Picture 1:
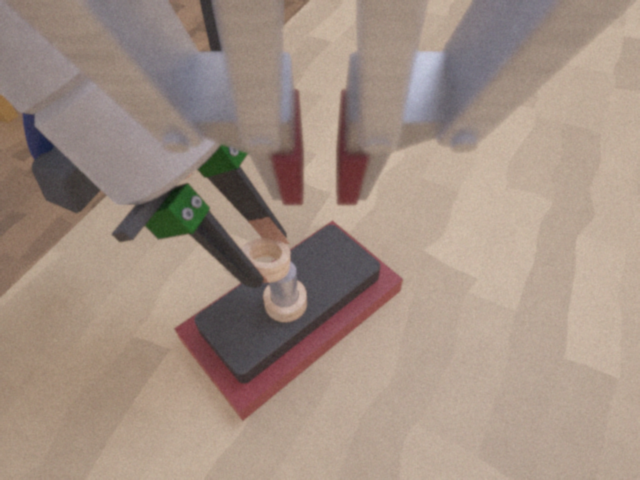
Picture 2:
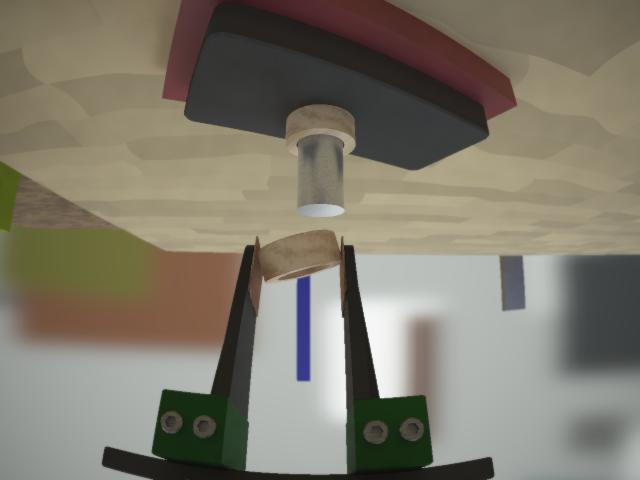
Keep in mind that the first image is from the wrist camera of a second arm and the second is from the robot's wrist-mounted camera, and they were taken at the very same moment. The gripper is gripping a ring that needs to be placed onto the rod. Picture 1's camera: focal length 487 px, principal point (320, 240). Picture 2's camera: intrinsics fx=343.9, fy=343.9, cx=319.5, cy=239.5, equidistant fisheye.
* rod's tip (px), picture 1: (281, 271)
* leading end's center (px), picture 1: (265, 267)
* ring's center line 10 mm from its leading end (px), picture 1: (265, 253)
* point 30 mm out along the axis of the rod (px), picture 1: (277, 240)
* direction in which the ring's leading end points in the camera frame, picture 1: [-0.08, 0.80, 0.59]
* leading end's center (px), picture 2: (296, 243)
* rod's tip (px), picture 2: (320, 210)
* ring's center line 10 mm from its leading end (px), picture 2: (303, 270)
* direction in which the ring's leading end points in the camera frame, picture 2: [-0.27, -0.94, 0.19]
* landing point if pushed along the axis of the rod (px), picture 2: (296, 206)
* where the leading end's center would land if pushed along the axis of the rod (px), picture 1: (267, 279)
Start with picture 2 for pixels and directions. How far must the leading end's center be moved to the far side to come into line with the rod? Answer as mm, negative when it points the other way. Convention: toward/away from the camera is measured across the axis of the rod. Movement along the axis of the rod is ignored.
5.0
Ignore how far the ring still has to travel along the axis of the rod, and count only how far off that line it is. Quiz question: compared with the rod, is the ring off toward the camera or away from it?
Toward it
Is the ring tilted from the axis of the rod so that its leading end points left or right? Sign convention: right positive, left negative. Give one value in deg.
-16
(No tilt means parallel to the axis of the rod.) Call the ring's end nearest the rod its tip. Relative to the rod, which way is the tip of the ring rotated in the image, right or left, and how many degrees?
Left, 16 degrees
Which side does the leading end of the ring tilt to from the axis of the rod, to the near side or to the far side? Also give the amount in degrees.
far side, 1°
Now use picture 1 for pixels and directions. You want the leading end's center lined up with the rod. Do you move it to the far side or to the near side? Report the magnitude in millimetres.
far side, 4.5 mm
